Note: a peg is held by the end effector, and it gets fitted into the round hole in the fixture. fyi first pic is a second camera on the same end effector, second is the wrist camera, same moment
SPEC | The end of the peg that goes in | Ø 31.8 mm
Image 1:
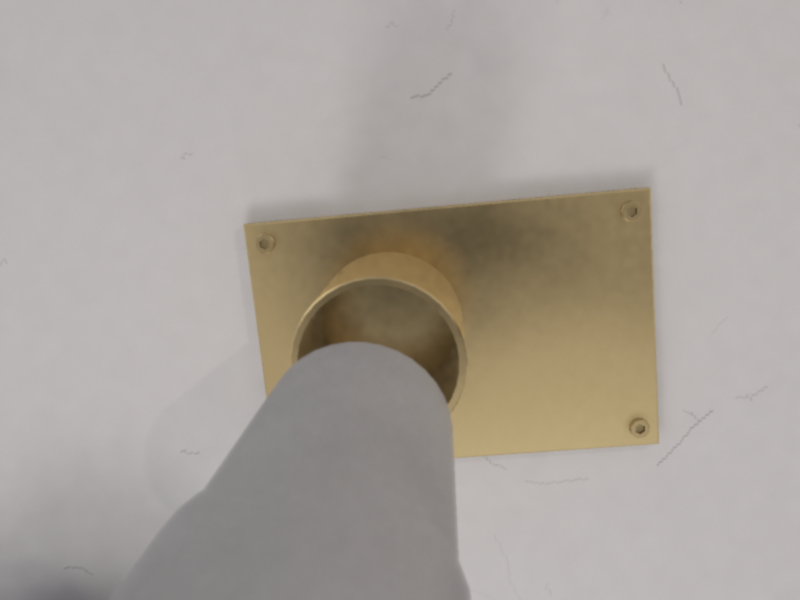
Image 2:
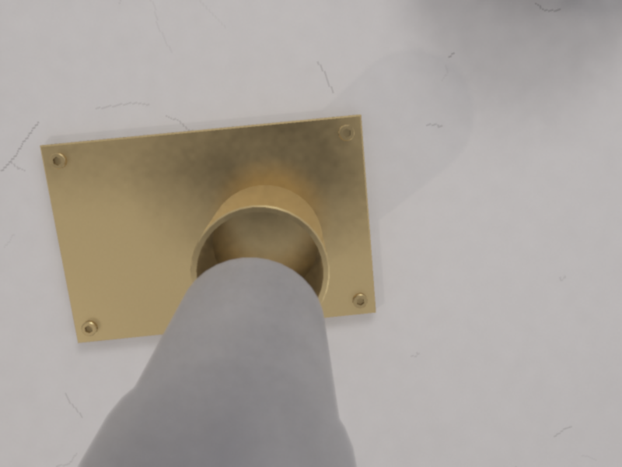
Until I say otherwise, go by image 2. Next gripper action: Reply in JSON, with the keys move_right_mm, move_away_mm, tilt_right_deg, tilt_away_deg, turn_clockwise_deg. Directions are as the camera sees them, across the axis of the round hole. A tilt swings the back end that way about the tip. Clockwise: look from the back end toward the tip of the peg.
{"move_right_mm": -0.1, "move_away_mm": 0.1, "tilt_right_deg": 0, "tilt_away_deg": 0, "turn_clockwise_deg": 0}
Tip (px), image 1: (357, 434)
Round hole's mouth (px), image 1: (378, 364)
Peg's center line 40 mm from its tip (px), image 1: (321, 560)
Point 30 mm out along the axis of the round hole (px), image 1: (364, 411)
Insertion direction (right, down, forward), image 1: [0.05, -0.19, 0.98]
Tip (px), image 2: (250, 329)
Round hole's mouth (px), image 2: (260, 274)
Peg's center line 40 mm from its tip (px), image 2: (233, 430)
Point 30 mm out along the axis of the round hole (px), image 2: (253, 311)
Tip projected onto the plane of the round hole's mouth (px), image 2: (260, 273)
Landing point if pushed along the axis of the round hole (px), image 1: (377, 365)
